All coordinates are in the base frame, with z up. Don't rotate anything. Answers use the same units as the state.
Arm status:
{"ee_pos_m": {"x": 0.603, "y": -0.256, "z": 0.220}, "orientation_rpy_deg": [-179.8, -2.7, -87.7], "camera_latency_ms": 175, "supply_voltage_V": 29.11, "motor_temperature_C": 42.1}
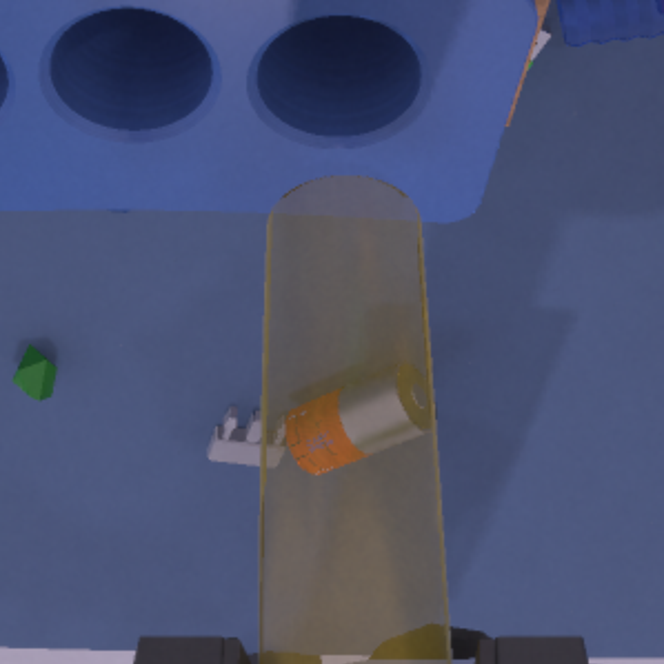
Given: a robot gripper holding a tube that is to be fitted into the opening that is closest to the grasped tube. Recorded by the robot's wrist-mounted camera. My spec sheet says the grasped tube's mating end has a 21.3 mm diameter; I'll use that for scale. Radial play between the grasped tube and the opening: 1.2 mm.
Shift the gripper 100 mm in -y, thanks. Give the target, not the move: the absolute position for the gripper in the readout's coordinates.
{"x": 0.603, "y": -0.356, "z": 0.220}

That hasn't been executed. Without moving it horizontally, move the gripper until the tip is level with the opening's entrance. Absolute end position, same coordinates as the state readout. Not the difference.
{"x": 0.603, "y": -0.256, "z": 0.201}
